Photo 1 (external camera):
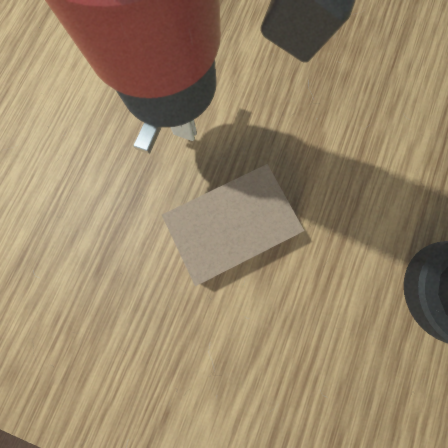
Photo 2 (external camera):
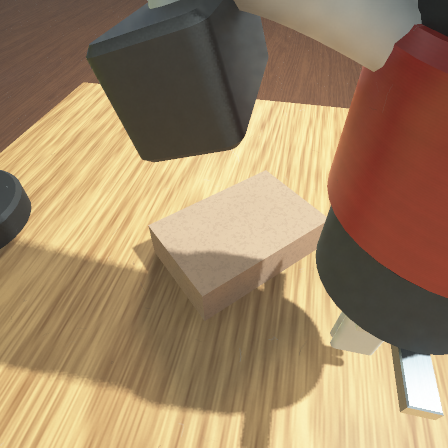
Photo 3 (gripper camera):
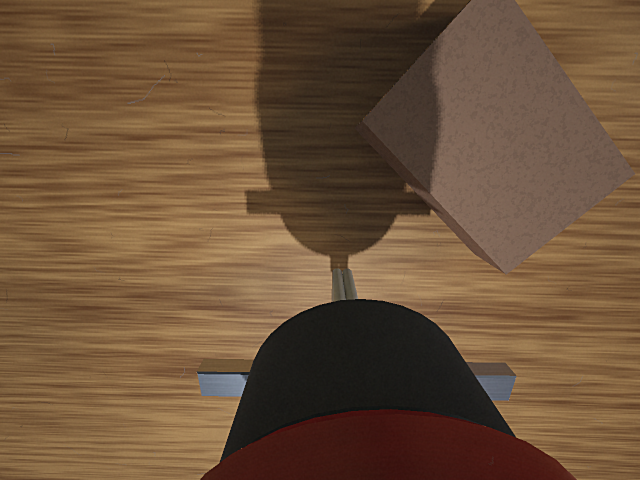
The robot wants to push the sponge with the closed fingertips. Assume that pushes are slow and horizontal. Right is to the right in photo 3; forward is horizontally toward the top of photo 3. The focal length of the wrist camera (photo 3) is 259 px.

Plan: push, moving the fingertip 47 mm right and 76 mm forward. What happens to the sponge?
It slides, and turns clockwise by about 30° (seen from above).
